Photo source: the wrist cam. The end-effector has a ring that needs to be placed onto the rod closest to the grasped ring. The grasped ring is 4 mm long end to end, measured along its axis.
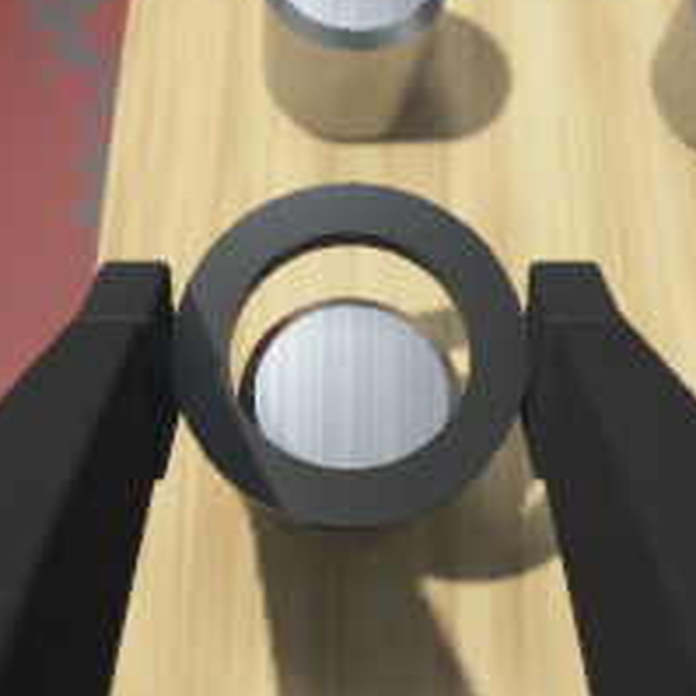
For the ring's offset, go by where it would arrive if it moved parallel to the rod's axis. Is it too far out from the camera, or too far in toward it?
Too far out from the camera, 2.9 mm.

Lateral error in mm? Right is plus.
-0.9 mm

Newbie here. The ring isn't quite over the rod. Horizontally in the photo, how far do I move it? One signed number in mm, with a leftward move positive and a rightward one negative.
-0.9 mm

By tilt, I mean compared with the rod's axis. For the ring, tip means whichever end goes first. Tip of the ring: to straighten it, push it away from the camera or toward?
Toward

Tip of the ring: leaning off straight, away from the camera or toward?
Away

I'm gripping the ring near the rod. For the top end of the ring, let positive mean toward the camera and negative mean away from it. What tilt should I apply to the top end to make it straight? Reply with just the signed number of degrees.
-5
